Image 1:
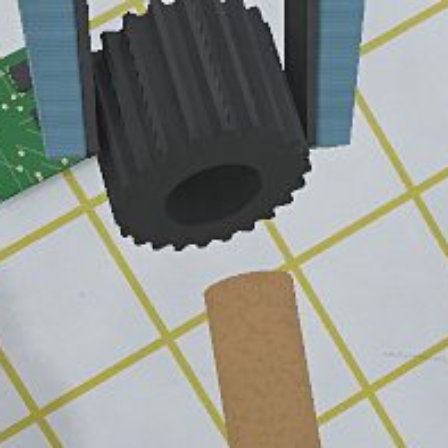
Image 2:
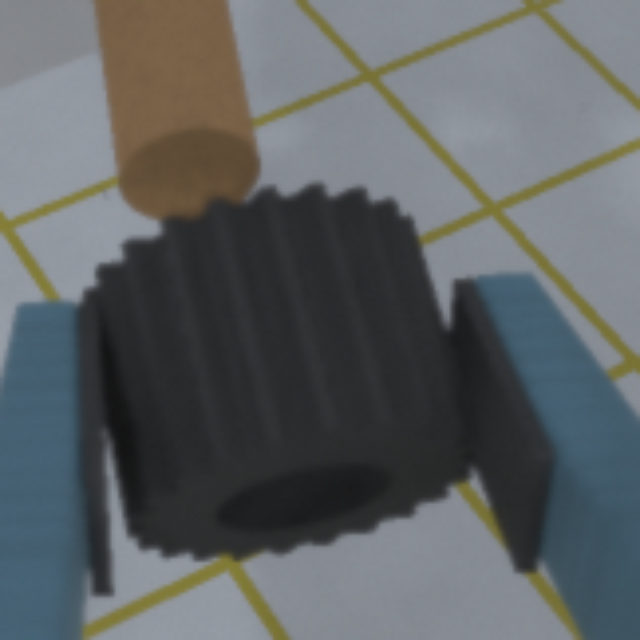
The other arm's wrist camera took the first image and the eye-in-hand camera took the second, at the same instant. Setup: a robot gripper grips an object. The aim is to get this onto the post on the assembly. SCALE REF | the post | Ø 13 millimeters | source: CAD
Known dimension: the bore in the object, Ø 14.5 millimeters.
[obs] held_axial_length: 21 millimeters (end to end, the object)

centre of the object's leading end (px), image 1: [213, 196]
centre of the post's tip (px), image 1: [247, 286]
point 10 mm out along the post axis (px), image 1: [236, 219]
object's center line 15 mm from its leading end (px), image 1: [185, 103]
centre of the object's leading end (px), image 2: [247, 277]
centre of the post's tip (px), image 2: [189, 177]
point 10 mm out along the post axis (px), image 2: [204, 264]
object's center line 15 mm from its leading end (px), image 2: [288, 435]
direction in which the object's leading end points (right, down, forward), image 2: [-0.17, -0.91, 0.38]
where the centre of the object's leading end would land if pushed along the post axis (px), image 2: [226, 161]
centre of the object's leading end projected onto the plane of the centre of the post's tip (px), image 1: [228, 285]

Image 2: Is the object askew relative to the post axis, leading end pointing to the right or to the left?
left

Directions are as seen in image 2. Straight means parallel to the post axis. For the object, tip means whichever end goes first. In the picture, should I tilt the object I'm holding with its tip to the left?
No

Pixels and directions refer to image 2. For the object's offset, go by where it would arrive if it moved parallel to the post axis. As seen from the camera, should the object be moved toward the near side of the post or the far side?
far

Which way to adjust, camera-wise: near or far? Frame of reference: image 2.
Far.

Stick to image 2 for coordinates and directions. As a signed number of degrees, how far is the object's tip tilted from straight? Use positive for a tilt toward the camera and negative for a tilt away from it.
+9°

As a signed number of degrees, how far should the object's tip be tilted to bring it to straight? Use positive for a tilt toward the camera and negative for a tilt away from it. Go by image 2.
-9°

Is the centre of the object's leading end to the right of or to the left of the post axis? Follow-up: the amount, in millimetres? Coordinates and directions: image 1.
left, 3 mm

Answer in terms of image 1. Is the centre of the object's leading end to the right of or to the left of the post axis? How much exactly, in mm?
left, 3 mm

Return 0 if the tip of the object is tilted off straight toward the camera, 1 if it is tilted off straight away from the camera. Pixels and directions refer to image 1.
0
